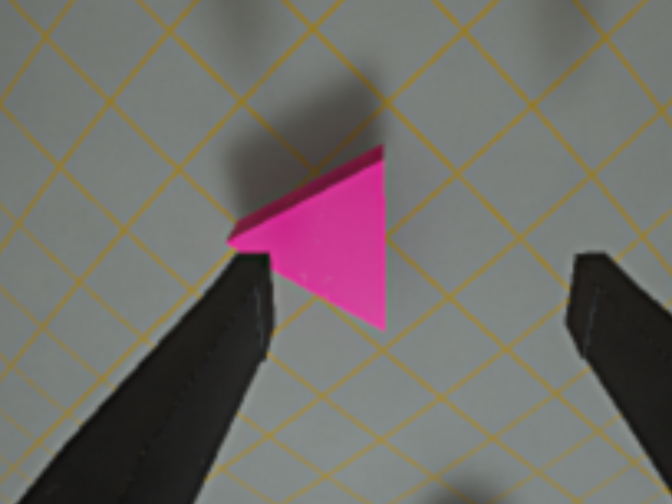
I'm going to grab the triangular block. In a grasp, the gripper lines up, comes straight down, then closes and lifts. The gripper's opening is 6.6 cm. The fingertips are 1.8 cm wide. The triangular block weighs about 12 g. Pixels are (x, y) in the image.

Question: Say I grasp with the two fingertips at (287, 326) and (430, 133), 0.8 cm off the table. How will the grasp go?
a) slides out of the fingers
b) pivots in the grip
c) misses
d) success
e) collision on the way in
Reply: d
